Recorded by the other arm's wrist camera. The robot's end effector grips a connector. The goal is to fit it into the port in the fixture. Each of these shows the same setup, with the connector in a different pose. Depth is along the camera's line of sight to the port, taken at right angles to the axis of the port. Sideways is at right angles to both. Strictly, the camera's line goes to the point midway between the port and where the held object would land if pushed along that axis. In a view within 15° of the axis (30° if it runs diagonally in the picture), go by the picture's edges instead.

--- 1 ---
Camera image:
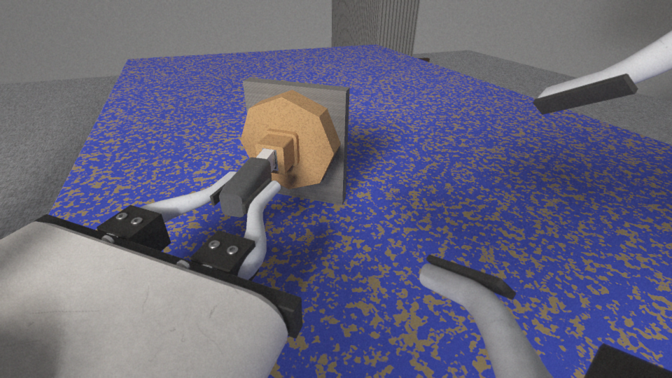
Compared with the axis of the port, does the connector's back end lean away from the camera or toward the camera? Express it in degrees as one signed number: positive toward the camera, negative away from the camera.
4
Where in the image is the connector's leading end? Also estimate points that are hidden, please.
(269, 157)

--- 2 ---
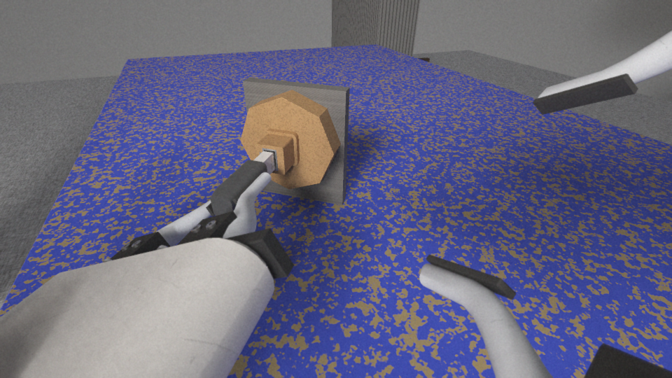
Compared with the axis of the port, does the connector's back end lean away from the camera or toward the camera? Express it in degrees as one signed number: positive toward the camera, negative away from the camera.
0
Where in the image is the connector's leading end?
(269, 160)
